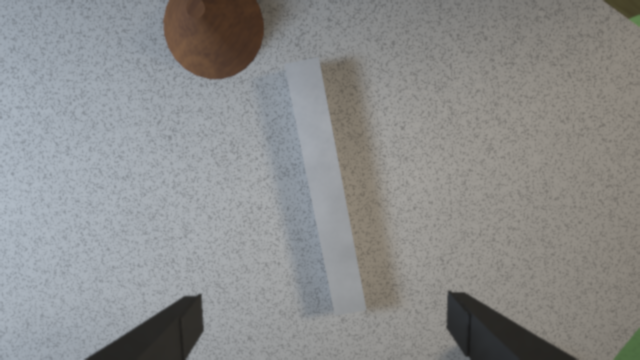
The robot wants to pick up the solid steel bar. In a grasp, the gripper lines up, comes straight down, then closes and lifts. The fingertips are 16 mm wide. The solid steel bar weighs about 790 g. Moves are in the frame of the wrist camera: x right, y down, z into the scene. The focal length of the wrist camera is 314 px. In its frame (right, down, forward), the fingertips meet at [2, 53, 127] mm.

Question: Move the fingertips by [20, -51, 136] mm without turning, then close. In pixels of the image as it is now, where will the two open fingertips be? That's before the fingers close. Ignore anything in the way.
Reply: [287, 182] and [405, 181]

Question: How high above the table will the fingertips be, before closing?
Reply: 6 mm

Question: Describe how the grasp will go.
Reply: It's held firmly, and lifts cleanly.
